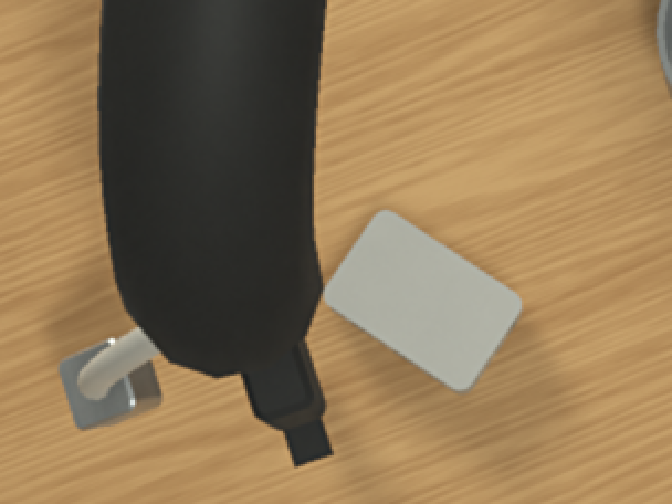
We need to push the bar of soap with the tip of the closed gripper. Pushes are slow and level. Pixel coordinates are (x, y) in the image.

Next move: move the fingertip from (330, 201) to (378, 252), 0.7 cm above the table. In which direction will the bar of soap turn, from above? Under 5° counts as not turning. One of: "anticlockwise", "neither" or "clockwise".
neither
